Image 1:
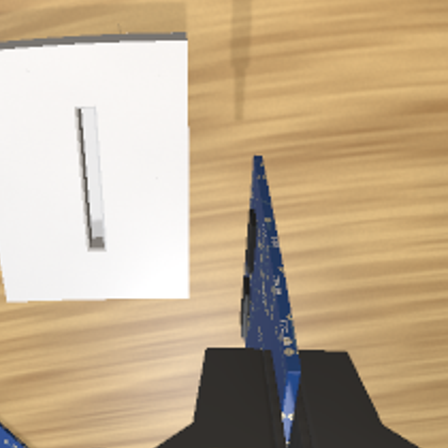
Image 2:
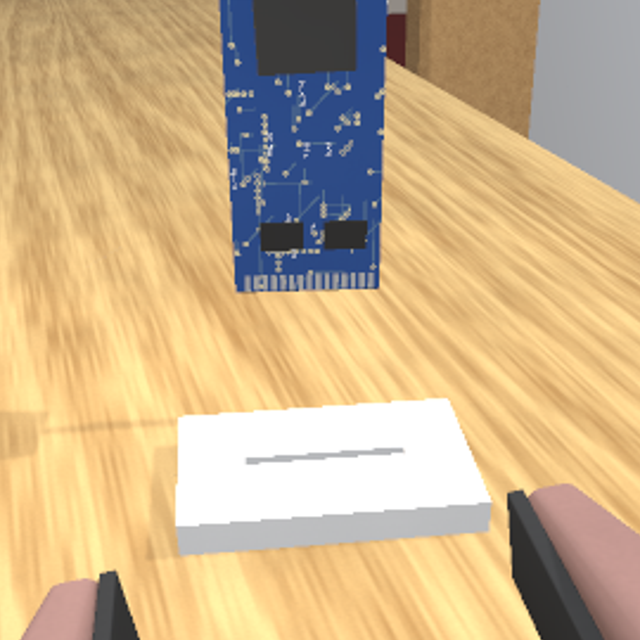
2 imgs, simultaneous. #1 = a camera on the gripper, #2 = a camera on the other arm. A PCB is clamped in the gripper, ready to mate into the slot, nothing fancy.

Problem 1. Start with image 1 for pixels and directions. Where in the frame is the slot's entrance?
(91, 182)

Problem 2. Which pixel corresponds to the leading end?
(251, 232)

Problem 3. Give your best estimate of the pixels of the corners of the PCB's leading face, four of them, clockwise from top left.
(253, 154), (262, 155), (249, 302), (241, 302)

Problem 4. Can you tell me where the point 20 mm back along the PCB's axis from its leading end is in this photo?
(258, 290)

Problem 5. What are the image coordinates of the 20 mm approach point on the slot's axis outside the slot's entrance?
(81, 224)

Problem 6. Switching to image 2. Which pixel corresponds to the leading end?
(307, 289)

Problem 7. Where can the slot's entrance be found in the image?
(325, 453)

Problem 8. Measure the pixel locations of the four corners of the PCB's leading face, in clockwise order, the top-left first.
(235, 290), (378, 286), (379, 288), (235, 293)

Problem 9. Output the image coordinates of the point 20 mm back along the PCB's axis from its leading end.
(306, 202)

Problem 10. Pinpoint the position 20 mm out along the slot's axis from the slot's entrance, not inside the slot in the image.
(322, 370)

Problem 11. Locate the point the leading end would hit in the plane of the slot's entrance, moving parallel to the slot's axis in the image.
(310, 384)

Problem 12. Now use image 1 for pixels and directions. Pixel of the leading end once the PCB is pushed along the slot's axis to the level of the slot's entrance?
(242, 179)

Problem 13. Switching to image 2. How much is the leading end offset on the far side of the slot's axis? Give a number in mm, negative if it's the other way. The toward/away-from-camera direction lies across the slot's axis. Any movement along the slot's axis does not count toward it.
+32.7

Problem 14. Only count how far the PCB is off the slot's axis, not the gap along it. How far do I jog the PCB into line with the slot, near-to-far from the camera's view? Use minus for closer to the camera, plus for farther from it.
-32.7 mm

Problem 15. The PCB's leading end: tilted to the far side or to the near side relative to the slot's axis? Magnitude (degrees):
far side, 1 deg

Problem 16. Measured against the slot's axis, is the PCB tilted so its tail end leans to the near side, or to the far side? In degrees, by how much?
near side, 1 deg

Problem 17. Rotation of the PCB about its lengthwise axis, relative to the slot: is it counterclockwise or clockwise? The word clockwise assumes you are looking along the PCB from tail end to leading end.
clockwise

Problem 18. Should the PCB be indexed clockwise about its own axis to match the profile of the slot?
no

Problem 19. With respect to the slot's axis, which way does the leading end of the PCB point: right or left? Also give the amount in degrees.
left, 1 deg
